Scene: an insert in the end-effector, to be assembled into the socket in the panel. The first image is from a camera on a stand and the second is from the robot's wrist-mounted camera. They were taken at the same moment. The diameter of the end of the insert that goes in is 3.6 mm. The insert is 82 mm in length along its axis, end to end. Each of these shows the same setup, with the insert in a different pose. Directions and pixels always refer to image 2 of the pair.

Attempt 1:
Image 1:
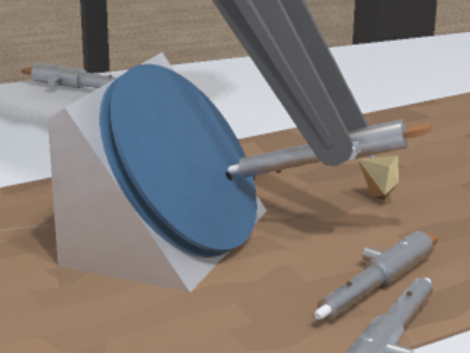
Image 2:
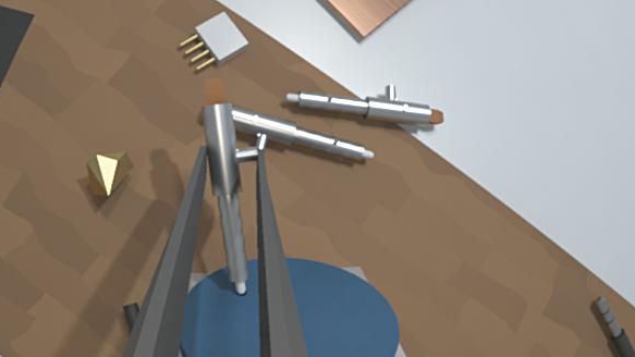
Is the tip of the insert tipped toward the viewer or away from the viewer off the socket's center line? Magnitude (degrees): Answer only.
toward, 18°
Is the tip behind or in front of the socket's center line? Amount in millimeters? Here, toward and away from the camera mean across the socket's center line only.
in front, 1.7 mm
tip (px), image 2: (241, 292)
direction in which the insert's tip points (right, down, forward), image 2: [0.12, 0.99, -0.01]
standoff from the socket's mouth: 1.5 mm

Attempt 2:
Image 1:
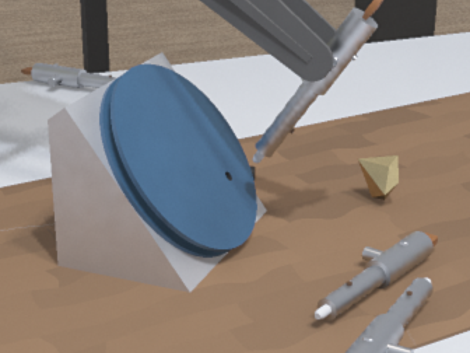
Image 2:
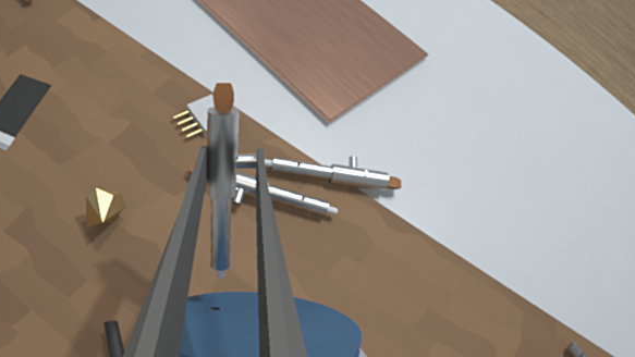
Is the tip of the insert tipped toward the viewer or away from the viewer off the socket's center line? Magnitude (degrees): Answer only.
away, 20°
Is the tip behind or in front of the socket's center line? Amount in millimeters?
behind, 0.3 mm
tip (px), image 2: (220, 276)
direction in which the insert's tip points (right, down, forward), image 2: [-0.05, 0.95, 0.29]
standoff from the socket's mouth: 14.7 mm

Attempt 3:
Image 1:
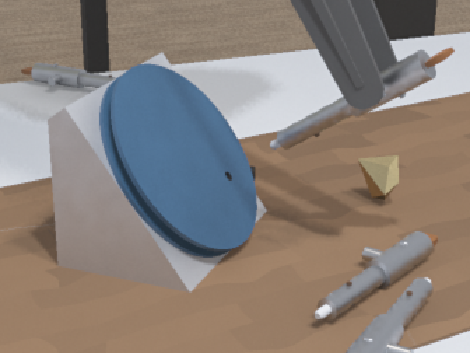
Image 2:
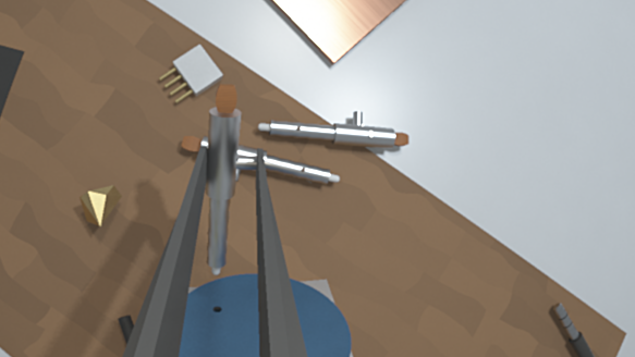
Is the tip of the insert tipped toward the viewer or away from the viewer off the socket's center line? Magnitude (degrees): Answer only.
toward, 2°
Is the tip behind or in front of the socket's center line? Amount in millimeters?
in front, 1.3 mm
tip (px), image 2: (215, 273)
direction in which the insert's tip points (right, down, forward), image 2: [-0.09, 0.94, 0.33]
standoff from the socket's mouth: 23.9 mm

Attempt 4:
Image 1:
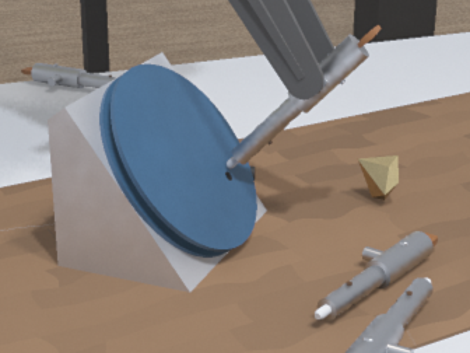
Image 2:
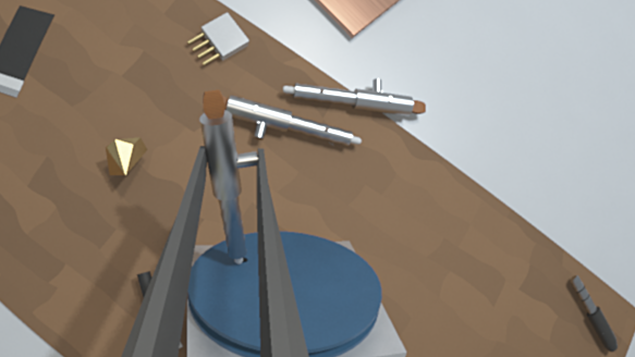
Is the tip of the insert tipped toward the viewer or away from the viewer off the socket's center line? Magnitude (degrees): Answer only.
away, 11°
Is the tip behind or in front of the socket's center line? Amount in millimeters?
in front, 3.5 mm
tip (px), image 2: (239, 262)
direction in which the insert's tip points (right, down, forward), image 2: [0.08, 0.88, 0.48]
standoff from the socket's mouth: 1.2 mm
